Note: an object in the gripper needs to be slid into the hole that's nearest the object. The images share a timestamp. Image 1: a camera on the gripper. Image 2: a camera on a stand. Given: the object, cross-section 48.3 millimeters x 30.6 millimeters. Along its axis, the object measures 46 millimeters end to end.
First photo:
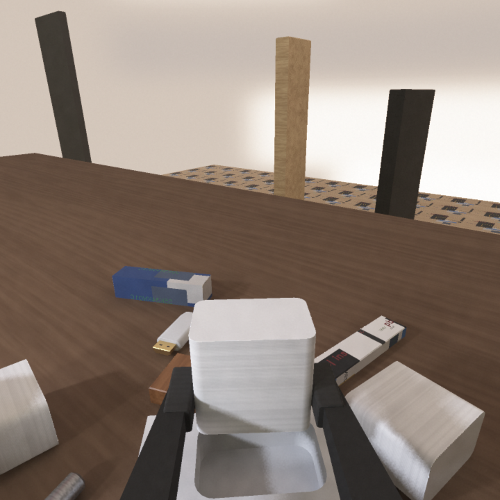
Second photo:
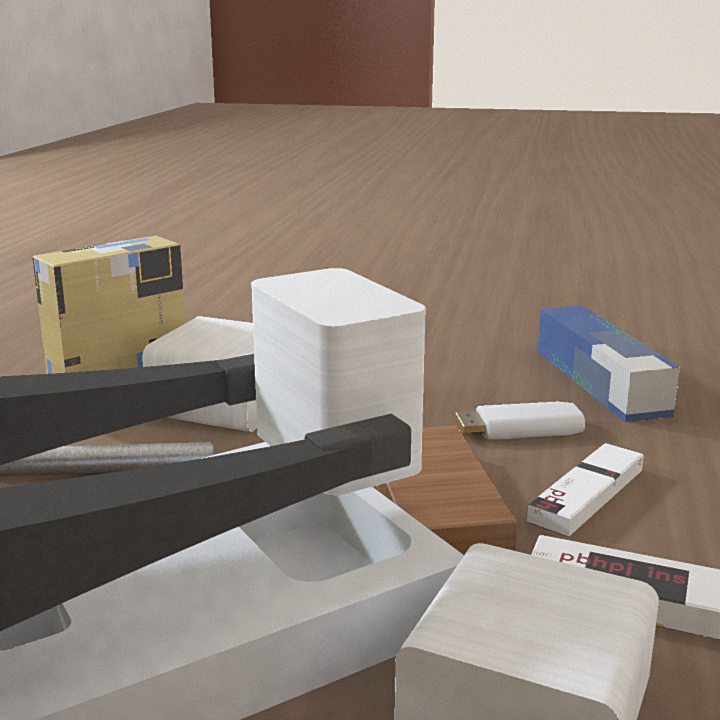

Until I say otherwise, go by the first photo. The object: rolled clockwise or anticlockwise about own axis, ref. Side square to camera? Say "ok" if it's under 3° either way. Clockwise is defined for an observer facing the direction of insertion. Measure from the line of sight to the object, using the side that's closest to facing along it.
ok
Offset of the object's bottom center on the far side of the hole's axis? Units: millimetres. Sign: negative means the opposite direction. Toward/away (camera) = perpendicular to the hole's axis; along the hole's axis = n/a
9
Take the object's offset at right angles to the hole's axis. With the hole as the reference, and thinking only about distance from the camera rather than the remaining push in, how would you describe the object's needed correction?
Closer to the camera
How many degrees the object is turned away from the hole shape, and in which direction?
2° clockwise
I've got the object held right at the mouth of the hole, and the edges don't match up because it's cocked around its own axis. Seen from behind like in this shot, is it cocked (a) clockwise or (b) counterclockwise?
a
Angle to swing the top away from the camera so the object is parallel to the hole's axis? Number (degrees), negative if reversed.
0
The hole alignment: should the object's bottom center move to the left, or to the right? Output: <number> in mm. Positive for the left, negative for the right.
-3
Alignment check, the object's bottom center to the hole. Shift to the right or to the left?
right
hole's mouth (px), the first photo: [258, 453]
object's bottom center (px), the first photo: [252, 405]
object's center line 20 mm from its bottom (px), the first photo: [252, 369]
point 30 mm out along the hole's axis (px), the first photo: [258, 402]
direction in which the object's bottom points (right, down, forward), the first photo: [0.01, 0.92, 0.39]
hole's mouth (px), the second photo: [311, 520]
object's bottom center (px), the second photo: [336, 450]
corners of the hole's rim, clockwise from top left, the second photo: [209, 497], [321, 466], [423, 546], [299, 589]
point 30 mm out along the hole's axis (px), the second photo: [310, 425]
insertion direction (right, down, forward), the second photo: [0.00, 0.94, 0.35]
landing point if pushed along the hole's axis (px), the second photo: [336, 509]
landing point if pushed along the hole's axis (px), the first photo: [252, 436]
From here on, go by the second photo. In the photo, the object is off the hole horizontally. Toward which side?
The right side
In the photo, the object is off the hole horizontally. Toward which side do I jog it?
The left side
